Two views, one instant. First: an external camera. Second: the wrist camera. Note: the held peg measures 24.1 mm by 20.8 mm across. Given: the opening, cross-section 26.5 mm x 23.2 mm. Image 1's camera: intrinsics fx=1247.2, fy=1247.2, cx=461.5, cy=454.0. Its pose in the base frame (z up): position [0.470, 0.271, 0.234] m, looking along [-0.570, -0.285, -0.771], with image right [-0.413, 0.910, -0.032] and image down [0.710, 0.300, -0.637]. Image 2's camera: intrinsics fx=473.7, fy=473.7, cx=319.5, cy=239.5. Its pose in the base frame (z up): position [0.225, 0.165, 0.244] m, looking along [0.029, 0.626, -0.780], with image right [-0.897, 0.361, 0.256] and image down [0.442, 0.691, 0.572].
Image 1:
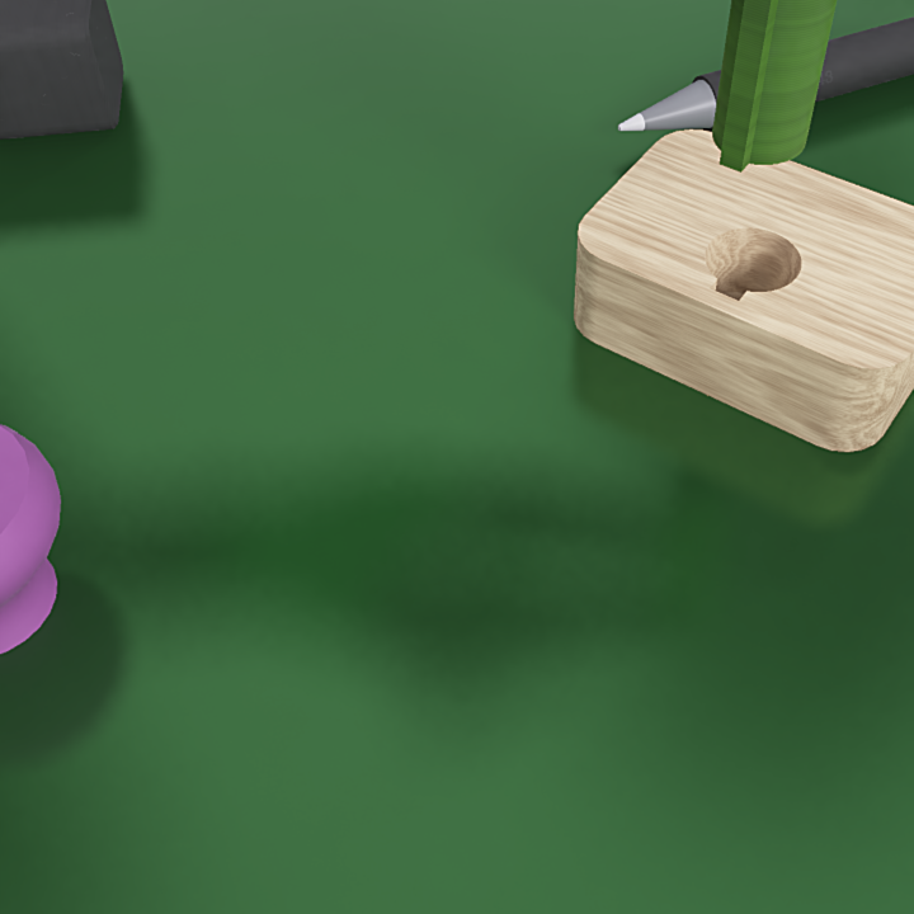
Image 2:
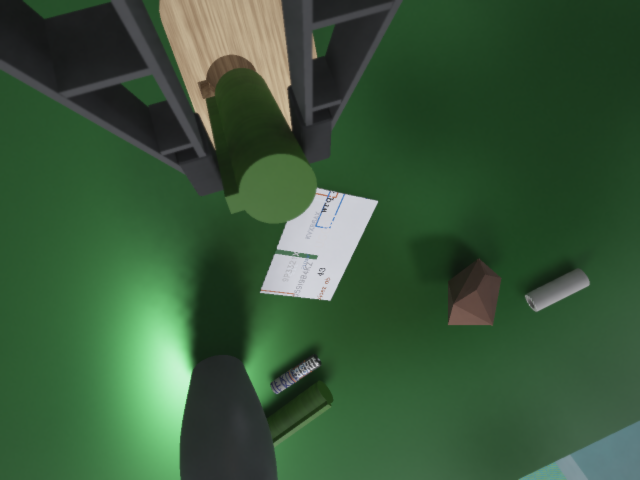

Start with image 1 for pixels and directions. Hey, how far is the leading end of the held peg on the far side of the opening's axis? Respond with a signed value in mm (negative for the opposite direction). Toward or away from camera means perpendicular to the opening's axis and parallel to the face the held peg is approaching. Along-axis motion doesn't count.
3

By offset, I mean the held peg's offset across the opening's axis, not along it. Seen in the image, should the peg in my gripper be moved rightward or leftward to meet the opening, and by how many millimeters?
Rightward, 4 mm

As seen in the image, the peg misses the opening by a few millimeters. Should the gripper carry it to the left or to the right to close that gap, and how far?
To the right, 4 mm

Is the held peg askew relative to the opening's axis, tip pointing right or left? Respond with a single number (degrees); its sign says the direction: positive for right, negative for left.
0
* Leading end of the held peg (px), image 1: (758, 136)
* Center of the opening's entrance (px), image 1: (753, 259)
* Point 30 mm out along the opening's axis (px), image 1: (773, 157)
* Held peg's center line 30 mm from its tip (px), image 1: (781, 14)
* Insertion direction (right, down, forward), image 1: [0.03, 0.64, 0.77]
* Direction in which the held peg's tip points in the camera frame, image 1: [0.03, 0.64, 0.77]
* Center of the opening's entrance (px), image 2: (232, 81)
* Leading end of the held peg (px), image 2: (242, 95)
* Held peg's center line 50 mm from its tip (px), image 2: (263, 150)
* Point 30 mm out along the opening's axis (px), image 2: (241, 105)
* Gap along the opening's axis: 33 mm
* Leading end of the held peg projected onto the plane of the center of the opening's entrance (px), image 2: (232, 70)
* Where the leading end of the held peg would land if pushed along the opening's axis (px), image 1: (738, 248)
